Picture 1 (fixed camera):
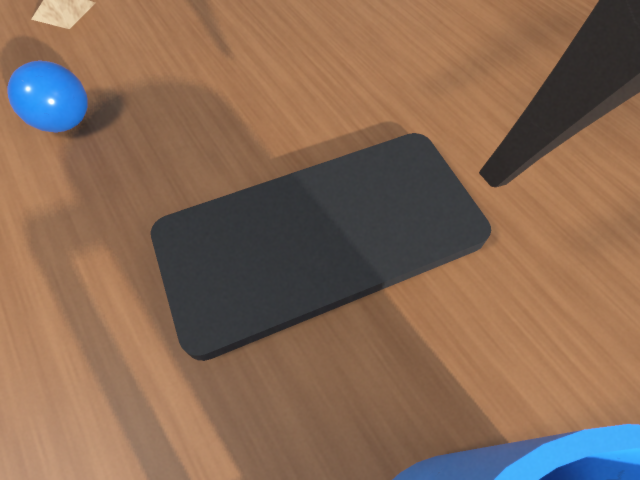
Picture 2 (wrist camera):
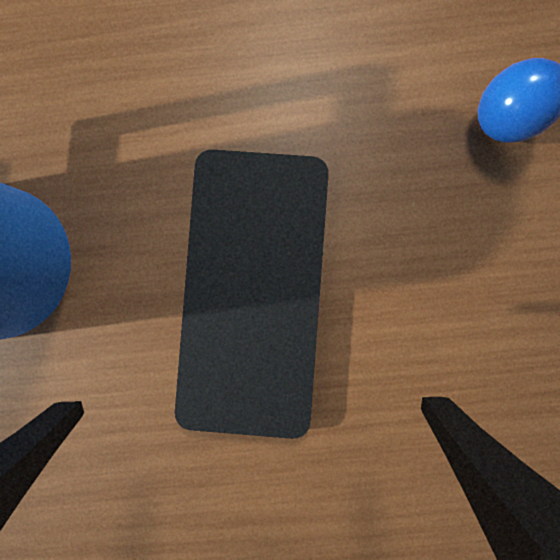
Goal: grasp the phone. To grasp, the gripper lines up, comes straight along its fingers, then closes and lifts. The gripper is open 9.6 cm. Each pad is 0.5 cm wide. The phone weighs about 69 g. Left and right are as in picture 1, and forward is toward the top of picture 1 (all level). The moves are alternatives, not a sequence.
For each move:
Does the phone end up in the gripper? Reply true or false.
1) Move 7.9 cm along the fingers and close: true
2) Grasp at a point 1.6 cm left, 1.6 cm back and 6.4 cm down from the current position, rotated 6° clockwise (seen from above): false
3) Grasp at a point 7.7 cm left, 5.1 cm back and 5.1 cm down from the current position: false
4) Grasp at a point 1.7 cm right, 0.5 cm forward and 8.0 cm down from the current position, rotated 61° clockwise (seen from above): false
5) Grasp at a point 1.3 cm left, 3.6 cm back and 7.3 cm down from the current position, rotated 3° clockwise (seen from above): false
